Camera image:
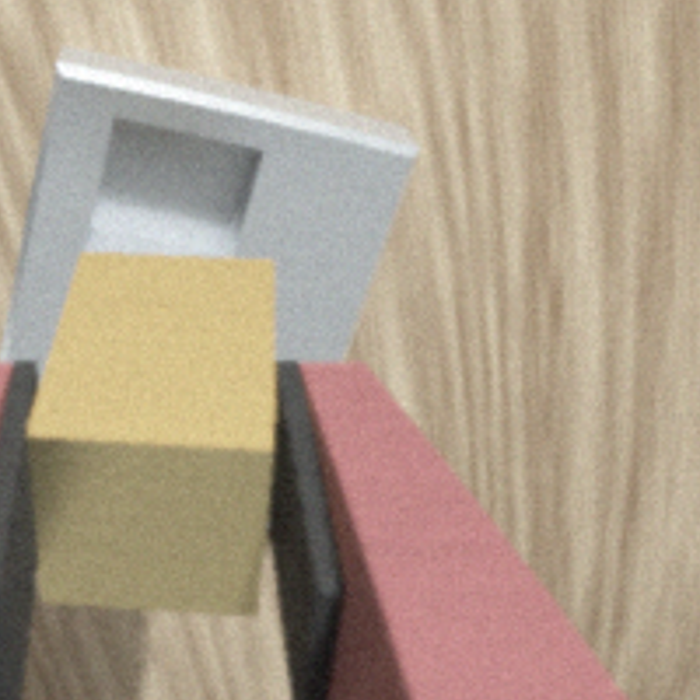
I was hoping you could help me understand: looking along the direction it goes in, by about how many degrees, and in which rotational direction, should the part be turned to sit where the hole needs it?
13.0° clockwise
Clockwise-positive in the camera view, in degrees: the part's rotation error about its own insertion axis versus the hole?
-13.0°
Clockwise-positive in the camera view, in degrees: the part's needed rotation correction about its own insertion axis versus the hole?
13.0°
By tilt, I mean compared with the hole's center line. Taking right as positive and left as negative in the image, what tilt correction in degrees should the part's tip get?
-5.8°
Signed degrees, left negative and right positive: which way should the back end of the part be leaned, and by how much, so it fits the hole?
+5.8°
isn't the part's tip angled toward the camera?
yes
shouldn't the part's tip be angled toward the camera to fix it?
no
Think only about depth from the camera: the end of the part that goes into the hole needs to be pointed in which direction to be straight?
Away from the camera
